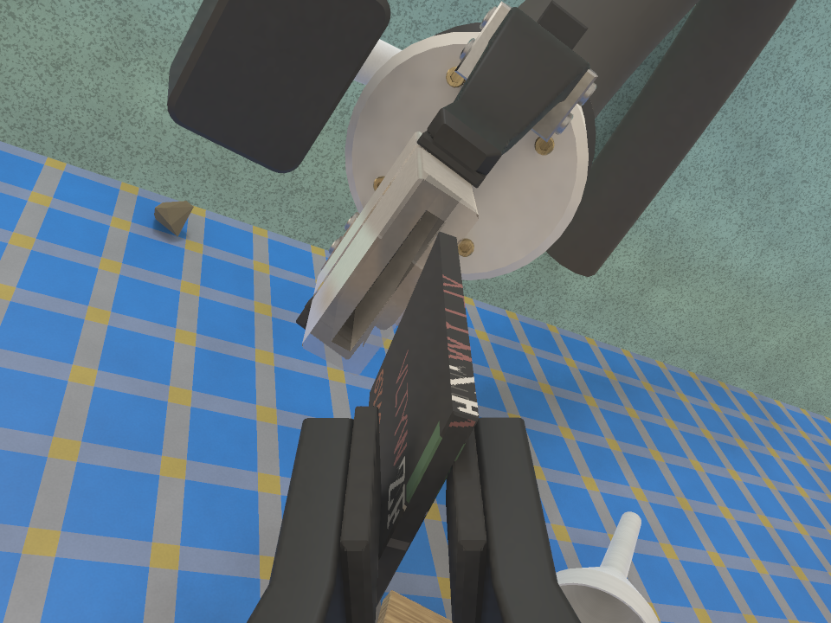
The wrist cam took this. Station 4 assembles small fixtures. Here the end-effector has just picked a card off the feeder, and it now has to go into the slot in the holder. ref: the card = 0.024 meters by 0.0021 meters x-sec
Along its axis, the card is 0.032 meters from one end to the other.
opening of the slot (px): (386,284)
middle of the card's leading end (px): (410,319)
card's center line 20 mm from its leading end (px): (409,427)
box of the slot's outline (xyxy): [331, 209, 446, 351]
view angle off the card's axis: 31.5 degrees
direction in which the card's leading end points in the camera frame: [-0.01, -0.52, 0.85]
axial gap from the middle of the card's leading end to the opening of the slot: 17 mm
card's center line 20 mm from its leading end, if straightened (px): (411,425)
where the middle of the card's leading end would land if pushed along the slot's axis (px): (409,259)

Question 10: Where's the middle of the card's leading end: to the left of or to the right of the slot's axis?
right

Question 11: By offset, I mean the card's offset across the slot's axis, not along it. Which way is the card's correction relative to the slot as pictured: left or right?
Left

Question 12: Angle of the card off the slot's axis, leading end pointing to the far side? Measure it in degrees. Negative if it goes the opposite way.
-1.0

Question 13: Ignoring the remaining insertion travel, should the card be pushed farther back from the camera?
Yes.

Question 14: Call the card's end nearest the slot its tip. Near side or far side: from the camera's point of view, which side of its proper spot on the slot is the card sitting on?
Near side

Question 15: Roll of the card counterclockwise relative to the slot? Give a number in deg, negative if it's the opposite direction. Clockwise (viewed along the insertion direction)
13.3

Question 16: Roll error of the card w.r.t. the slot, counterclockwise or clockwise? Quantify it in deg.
counterclockwise, 13.3 degrees

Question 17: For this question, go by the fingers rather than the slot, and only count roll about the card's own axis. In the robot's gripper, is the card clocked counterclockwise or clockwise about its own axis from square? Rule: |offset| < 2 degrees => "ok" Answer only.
clockwise
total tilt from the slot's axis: 1.2 degrees
